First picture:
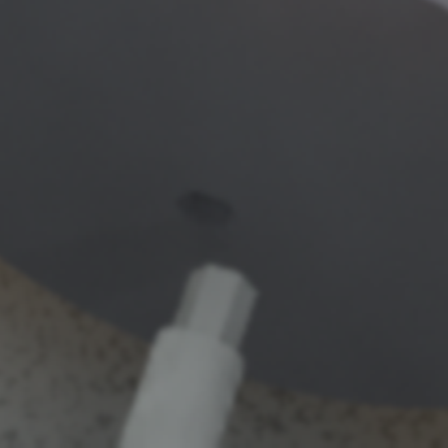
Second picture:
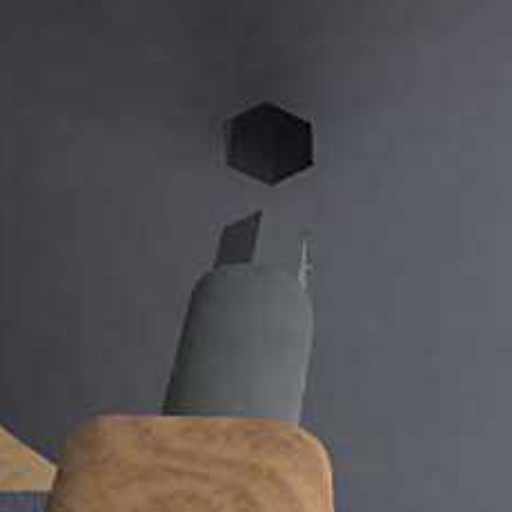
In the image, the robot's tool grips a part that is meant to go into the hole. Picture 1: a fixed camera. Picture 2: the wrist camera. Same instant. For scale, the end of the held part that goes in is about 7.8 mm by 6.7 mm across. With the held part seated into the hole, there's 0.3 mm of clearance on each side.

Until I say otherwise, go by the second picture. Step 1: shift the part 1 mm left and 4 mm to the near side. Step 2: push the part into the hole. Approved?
No. Swing the part's back end 3° right, pivoting on its tip. Then make that move, and slide it straight in.
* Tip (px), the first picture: [224, 281]
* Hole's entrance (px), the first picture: [208, 212]
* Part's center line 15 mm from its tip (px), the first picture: [184, 399]
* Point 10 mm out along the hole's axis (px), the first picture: [181, 285]
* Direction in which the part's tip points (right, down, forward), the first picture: [0.33, -0.73, 0.59]
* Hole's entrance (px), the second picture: [268, 144]
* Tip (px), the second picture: [266, 245]
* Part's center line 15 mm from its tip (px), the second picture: [241, 368]
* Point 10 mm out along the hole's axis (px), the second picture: [259, 215]
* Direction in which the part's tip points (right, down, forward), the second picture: [0.05, -0.63, 0.78]
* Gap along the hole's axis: 8 mm
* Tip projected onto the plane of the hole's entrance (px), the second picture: [273, 189]
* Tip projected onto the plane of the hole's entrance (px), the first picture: [245, 223]
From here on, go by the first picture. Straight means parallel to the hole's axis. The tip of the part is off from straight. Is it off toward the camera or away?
toward
